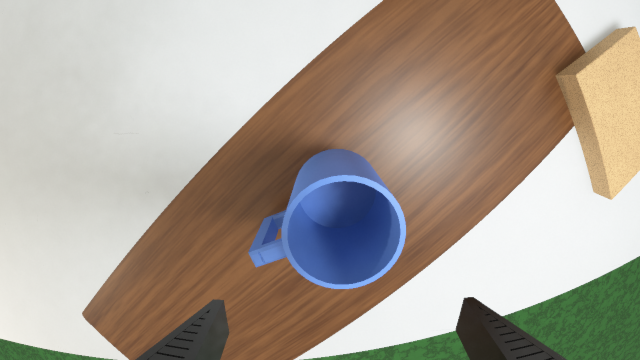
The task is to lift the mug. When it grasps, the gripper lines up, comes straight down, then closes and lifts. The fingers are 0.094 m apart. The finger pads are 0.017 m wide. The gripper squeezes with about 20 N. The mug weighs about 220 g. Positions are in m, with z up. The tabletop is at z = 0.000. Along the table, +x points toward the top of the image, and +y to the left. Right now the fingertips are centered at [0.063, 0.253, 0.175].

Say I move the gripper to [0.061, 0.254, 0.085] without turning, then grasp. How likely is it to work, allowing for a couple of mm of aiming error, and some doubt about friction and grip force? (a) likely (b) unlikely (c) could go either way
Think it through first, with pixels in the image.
Open fingertips: [262, 232] and [407, 233]
Their height above the table: 0.085 m
Way in: clear.
The fingers overlap it by 0.014 m from their tips.
Width at the pads: 0.083 m
Once gripped, the pads press on it head-on.
Weight: about 220 g
Center of mass: [331, 209], 0.006 m horizontally from the middle of where it's gripped
The pads can hold that.
Answer: a

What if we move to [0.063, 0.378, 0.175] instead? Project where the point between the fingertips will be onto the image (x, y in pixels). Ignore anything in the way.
[78, 294]

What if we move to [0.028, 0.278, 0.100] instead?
[297, 290]

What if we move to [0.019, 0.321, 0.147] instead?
[215, 345]

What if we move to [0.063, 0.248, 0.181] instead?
[360, 331]
